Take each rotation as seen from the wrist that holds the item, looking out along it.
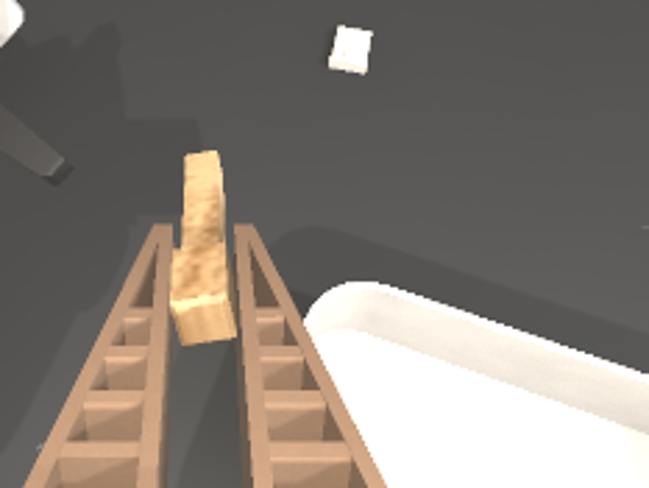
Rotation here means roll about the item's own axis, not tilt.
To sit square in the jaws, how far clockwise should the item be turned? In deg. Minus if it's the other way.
11.3

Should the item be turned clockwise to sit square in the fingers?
yes
